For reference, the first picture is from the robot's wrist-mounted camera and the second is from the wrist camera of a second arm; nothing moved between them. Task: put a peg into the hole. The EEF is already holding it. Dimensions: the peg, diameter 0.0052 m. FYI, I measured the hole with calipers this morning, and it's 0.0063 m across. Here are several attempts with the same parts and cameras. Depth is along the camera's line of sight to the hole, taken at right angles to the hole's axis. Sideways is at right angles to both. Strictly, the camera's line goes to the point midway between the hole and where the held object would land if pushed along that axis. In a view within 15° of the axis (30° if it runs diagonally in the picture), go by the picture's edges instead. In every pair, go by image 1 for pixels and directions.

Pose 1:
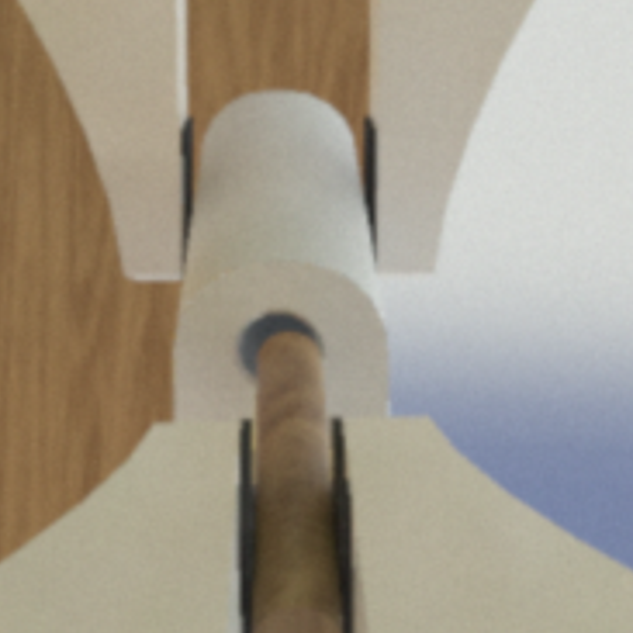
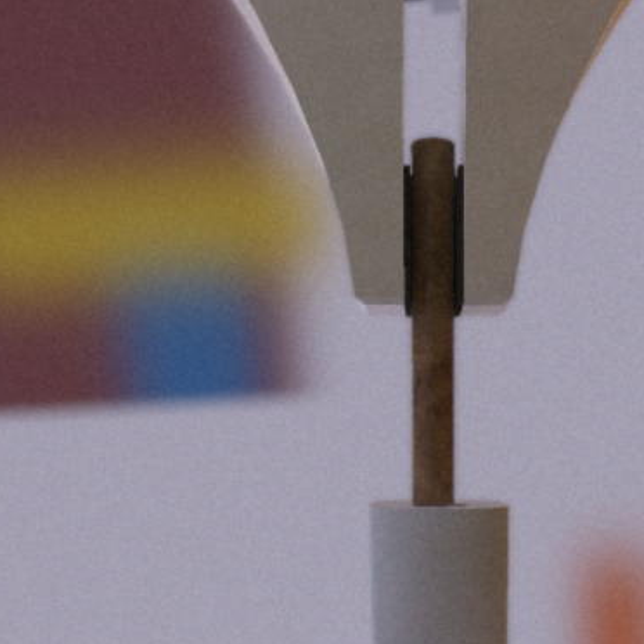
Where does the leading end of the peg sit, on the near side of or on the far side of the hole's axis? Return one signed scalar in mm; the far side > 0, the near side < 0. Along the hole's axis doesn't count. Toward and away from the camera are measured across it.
0.9
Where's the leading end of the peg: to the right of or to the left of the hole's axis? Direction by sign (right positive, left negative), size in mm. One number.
0.9
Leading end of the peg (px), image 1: [289, 362]
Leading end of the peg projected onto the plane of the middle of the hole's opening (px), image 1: [289, 361]

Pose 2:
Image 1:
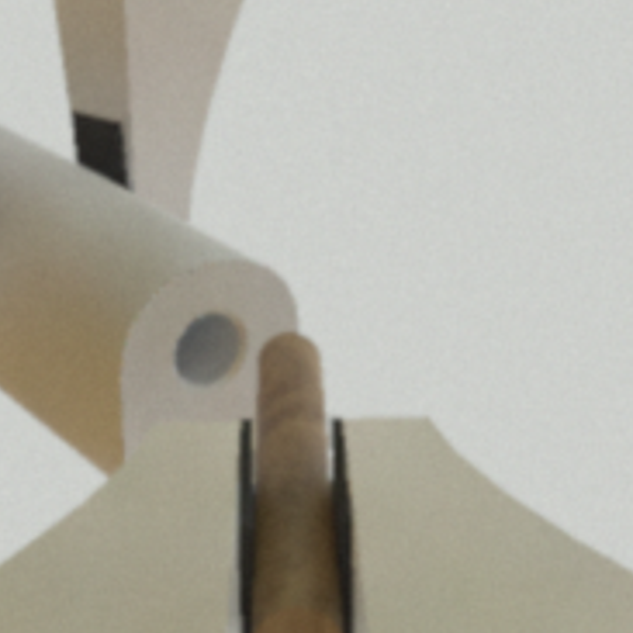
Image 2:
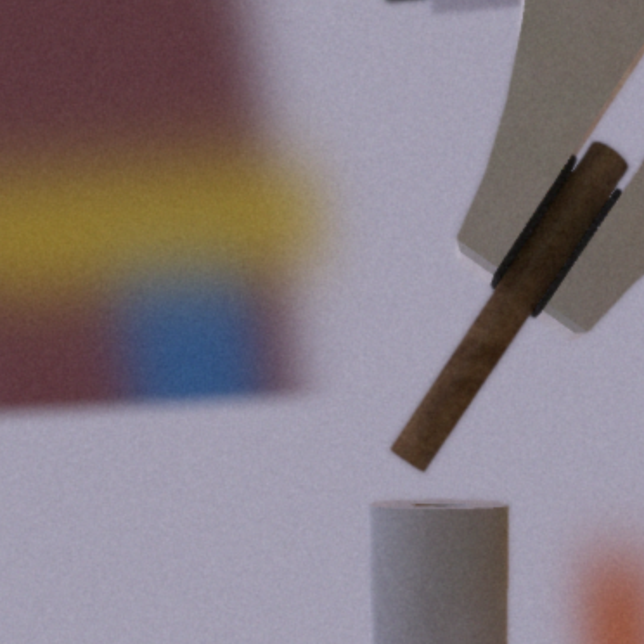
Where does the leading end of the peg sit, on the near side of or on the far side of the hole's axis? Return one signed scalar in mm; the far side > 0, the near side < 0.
3.2
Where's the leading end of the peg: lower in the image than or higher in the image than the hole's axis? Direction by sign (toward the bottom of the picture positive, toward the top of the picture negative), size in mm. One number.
-2.6
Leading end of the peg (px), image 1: [289, 362]
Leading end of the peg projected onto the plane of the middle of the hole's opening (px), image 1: [252, 340]

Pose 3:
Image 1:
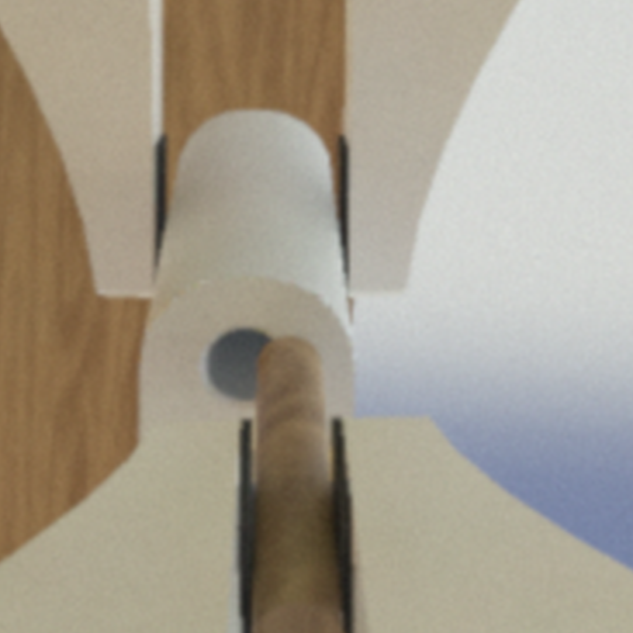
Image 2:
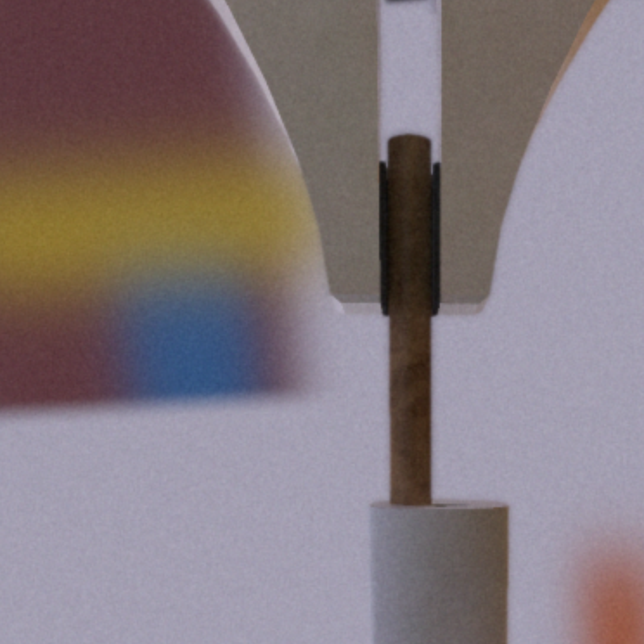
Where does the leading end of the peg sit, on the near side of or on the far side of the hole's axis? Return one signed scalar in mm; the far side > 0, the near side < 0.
-0.1
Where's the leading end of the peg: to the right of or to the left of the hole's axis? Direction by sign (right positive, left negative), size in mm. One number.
3.6
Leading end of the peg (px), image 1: [289, 366]
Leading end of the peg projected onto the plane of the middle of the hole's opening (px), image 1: [289, 365]

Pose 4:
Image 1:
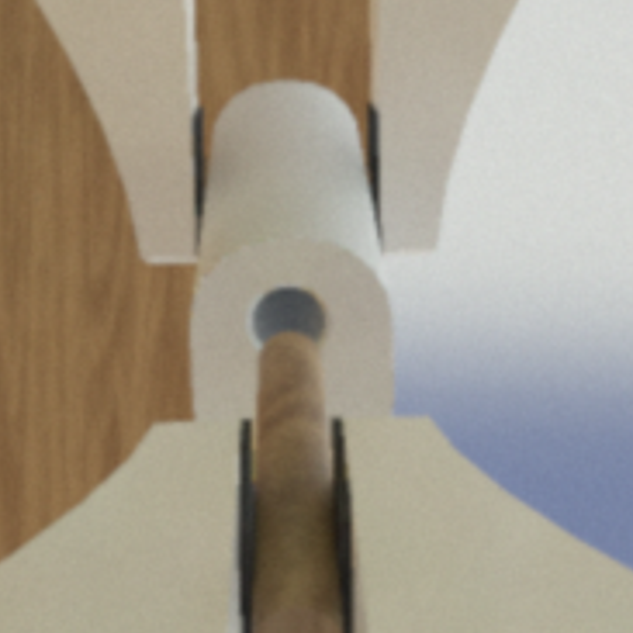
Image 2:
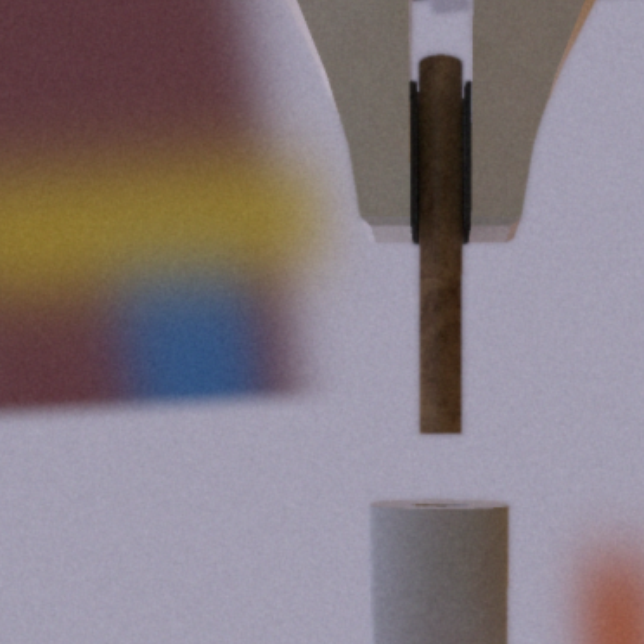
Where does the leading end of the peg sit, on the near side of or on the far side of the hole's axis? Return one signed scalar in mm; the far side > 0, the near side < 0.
0.0
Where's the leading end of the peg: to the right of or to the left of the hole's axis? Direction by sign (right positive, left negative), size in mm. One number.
0.0
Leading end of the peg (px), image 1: [289, 362]
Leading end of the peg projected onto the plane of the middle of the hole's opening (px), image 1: [288, 323]

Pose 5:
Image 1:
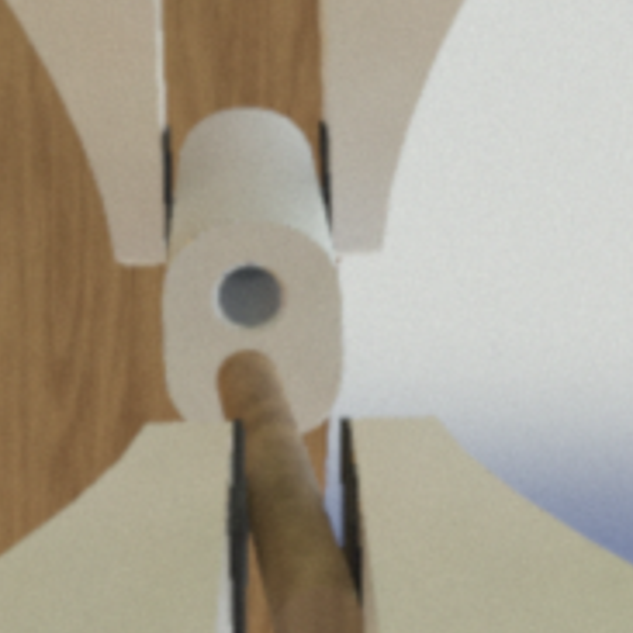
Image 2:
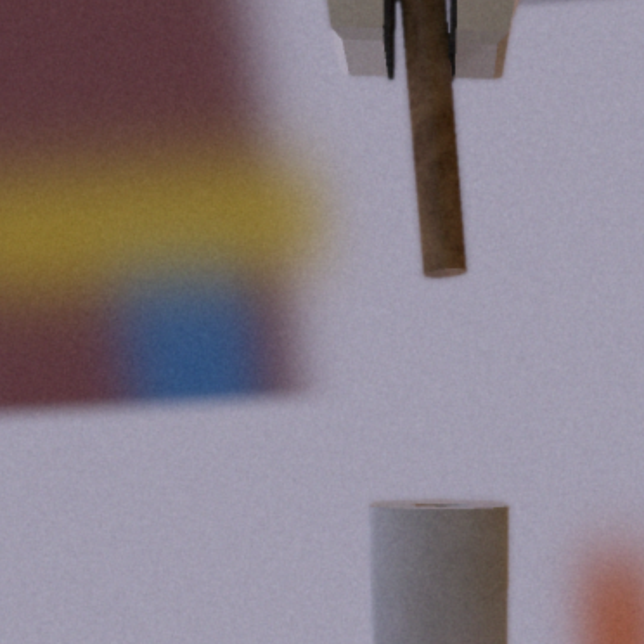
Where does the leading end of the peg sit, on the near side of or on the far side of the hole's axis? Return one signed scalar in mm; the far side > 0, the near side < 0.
-1.4
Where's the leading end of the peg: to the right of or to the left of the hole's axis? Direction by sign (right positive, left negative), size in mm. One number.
-0.5
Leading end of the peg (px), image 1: [247, 379]
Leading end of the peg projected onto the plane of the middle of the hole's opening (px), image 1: [244, 283]
